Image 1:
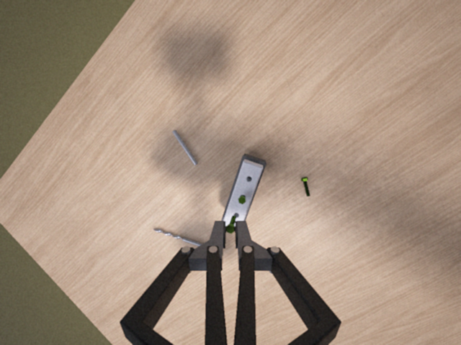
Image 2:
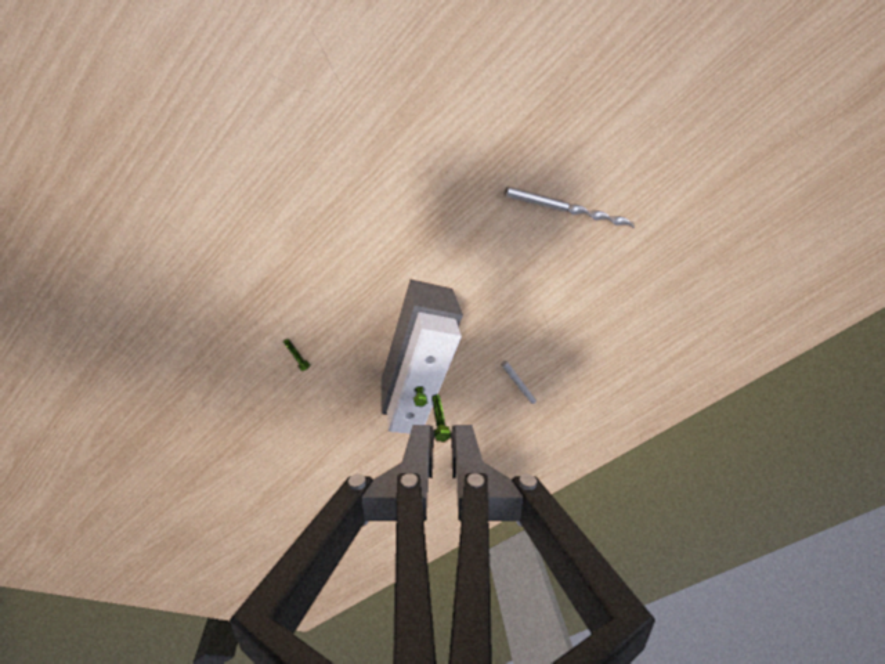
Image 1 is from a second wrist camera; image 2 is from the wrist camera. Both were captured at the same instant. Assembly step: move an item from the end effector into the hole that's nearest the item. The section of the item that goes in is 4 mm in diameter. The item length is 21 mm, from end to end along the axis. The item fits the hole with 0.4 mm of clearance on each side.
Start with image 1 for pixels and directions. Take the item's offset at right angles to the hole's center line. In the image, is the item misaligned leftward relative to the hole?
Yes

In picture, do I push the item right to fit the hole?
Yes

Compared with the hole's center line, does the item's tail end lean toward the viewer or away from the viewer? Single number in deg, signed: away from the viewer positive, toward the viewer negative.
0.0

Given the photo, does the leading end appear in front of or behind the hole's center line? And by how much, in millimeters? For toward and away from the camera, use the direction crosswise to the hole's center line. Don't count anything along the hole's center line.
in front, 5 mm
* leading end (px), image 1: (233, 217)
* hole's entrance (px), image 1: (236, 215)
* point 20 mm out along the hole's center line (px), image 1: (233, 225)
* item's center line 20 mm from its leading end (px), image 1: (230, 229)
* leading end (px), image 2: (435, 396)
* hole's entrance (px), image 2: (430, 360)
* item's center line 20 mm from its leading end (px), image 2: (442, 435)
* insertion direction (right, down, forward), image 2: [-0.15, -0.56, 0.82]
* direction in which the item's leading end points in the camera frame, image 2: [-0.15, -0.56, 0.82]
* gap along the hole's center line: 17 mm
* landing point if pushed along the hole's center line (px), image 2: (430, 370)
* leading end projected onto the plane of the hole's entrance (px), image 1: (236, 209)
